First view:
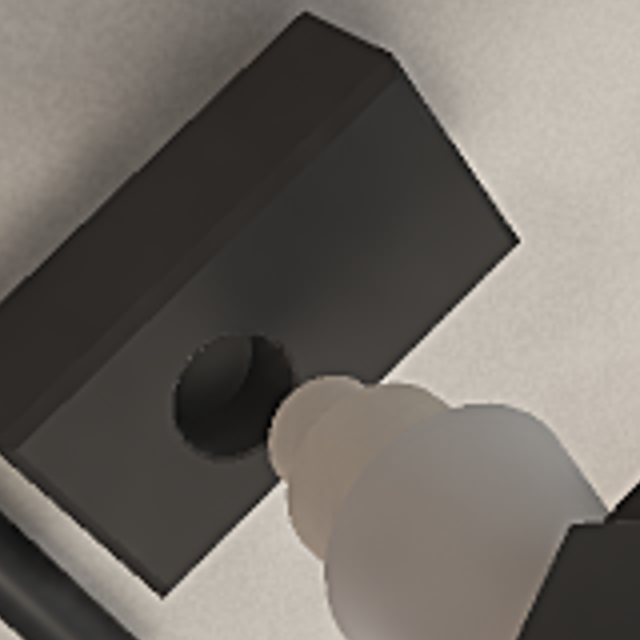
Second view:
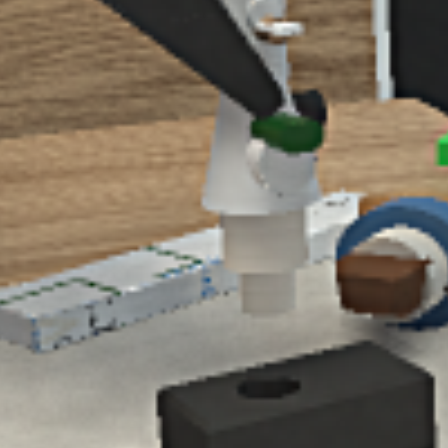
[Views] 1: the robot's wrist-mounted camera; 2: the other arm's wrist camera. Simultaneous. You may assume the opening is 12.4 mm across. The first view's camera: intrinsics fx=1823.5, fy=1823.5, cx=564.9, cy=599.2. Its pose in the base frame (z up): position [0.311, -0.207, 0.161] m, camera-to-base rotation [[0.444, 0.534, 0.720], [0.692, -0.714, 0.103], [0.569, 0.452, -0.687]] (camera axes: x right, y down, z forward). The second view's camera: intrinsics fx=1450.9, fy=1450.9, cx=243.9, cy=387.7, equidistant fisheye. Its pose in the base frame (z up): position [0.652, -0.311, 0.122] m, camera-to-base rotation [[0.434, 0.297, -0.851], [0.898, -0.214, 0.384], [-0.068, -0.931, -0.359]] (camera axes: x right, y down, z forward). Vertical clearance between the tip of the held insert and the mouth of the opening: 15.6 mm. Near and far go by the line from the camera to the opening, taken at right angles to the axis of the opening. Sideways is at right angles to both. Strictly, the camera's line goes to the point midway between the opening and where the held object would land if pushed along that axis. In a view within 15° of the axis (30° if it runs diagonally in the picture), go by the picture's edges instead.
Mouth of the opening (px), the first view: (236, 397)
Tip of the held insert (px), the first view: (322, 431)
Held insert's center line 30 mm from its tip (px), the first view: (511, 586)
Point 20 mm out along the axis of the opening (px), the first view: (340, 484)
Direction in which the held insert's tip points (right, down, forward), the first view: [-0.57, -0.45, 0.69]
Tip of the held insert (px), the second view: (269, 307)
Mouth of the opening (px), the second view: (268, 387)
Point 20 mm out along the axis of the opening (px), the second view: (261, 290)
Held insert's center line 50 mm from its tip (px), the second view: (252, 54)
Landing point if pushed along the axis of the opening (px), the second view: (273, 381)
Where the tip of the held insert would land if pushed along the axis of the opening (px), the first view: (242, 366)
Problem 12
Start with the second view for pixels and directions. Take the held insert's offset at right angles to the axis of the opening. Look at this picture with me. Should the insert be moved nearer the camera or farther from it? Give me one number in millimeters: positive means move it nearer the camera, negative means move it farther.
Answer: +2.8 mm
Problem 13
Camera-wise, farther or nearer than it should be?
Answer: Farther
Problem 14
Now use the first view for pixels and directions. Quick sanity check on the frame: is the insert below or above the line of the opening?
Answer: Above
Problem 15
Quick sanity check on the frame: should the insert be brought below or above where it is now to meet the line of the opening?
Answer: Below
